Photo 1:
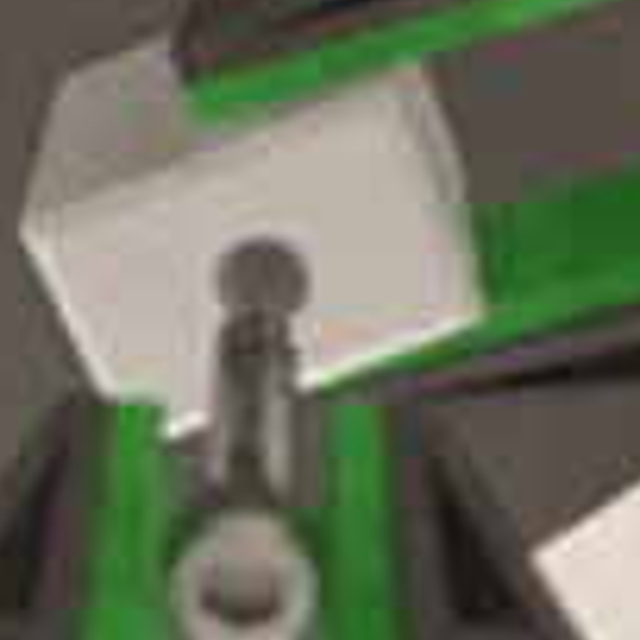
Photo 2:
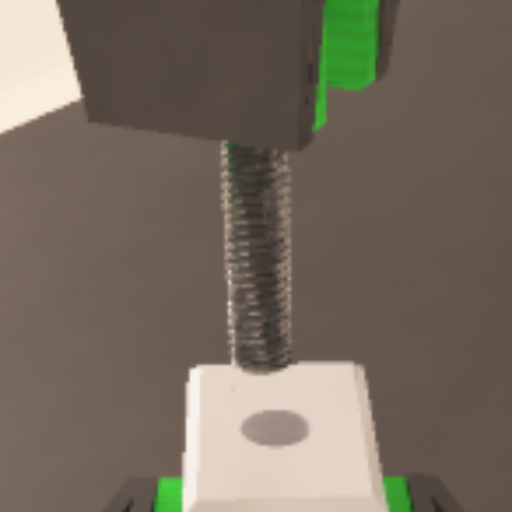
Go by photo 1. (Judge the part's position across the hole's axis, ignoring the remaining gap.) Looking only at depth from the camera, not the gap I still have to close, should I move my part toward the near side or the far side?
Toward the near side.

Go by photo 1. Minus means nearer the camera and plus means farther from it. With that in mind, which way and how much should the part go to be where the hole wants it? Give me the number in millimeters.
-1.3 mm

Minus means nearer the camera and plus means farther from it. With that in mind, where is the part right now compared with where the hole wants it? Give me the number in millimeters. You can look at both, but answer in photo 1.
+1.3 mm
